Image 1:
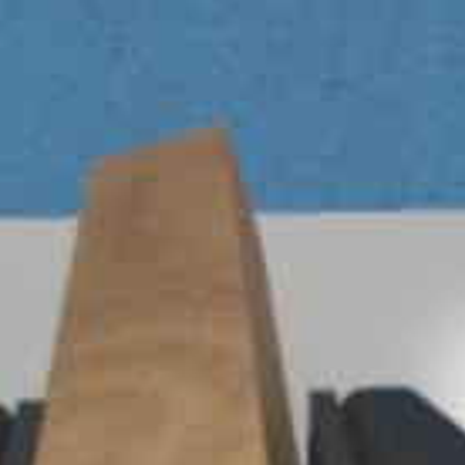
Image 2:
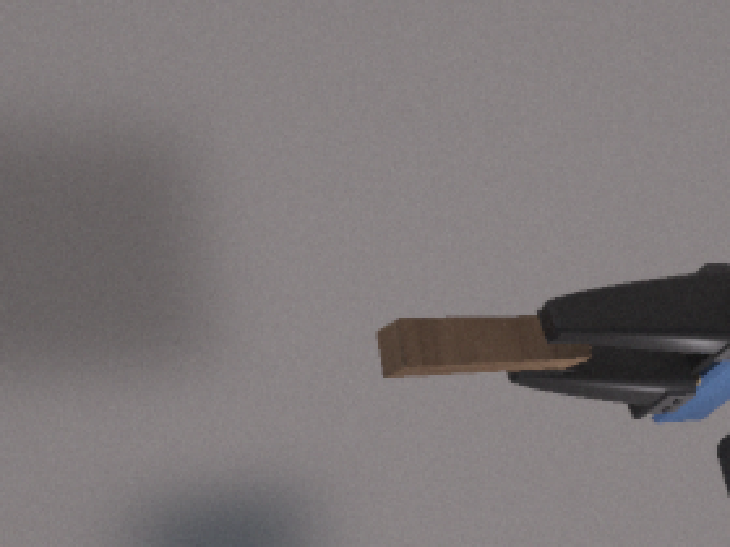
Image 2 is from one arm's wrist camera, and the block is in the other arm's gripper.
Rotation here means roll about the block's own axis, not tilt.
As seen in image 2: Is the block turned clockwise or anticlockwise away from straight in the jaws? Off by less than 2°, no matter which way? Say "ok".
Clockwise
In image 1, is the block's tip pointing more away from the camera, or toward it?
Away
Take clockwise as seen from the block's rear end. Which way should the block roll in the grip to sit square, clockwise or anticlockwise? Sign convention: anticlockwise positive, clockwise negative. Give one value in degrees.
-17
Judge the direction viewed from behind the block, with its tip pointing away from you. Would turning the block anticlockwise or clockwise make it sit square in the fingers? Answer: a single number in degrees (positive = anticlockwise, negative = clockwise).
-17
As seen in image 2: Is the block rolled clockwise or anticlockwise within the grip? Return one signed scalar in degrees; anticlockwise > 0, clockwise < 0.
-17
